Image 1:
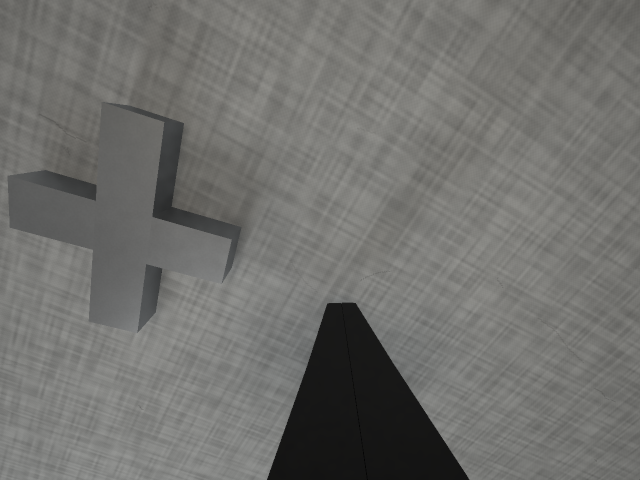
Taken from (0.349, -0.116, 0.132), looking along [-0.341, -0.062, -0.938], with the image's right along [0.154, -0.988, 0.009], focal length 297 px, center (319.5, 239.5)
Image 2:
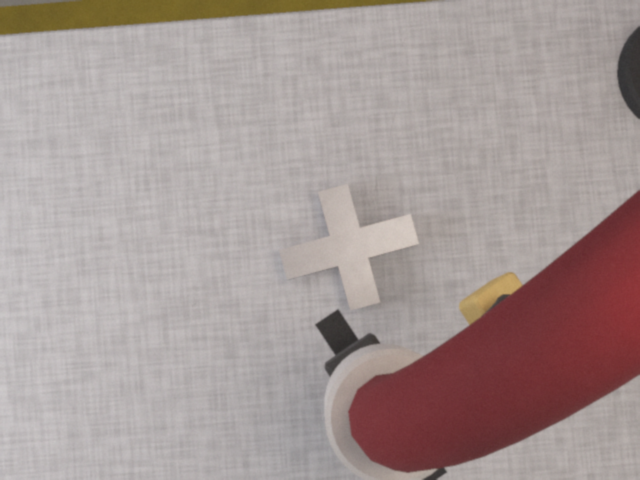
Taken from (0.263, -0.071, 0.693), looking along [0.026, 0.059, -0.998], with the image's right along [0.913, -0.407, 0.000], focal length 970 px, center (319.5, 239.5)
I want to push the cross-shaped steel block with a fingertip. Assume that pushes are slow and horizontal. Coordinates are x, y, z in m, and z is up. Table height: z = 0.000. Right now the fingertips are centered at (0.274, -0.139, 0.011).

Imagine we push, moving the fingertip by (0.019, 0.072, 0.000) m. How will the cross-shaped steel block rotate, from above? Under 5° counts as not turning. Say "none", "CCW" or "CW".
none
